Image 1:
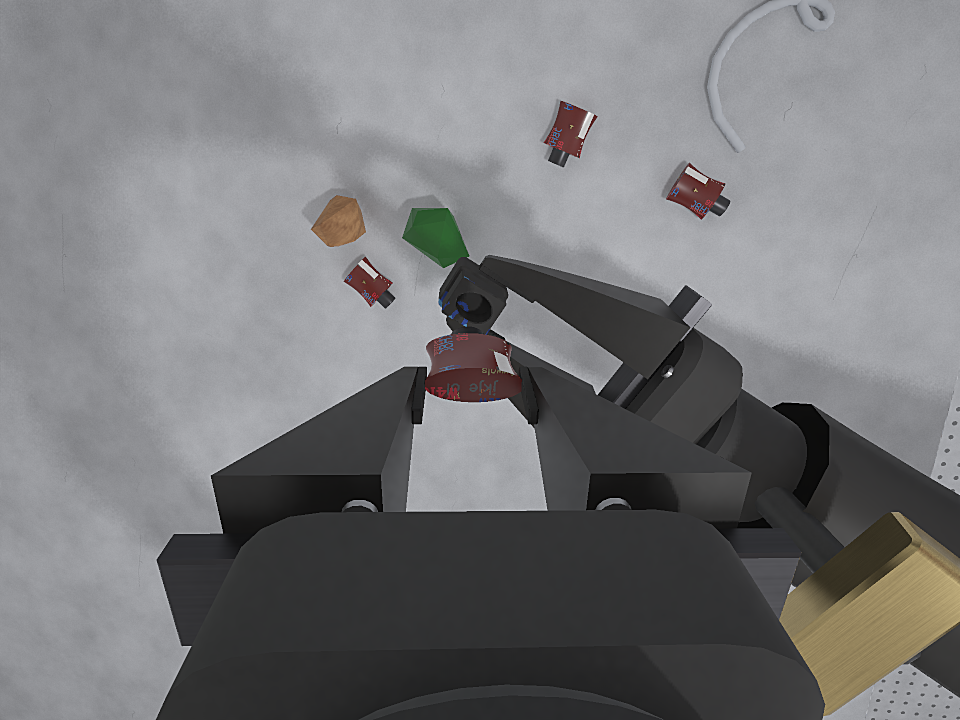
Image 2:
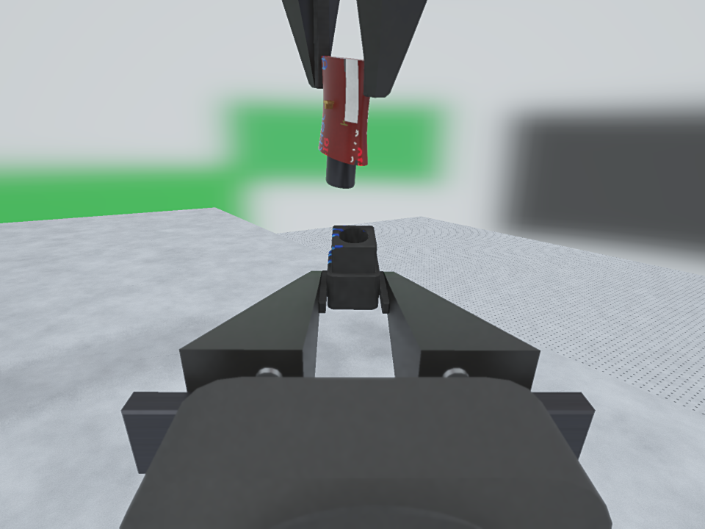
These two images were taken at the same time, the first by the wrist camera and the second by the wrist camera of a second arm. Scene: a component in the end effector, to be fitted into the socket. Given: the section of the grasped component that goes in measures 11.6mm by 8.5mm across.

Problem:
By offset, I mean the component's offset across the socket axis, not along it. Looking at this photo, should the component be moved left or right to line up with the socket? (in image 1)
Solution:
It should be moved right.
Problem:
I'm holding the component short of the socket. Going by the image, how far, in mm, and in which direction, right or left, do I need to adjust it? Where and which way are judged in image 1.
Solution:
2.7 mm, right
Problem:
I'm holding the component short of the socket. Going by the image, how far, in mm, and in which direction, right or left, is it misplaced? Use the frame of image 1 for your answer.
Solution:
2.7 mm, left
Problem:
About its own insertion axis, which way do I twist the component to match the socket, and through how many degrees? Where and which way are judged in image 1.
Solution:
Clockwise, through 30 degrees.
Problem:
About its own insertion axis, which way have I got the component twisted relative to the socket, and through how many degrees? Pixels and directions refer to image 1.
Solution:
Counterclockwise, through 30 degrees.
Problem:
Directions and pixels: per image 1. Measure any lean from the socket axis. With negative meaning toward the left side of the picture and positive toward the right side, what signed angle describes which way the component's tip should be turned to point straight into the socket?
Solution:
+2°
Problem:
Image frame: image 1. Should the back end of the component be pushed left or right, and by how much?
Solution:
Left, 2°
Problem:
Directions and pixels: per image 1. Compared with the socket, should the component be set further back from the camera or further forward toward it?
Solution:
Further forward
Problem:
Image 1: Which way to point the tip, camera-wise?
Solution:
Toward the camera.
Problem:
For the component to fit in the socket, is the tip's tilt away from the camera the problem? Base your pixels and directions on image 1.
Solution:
Yes
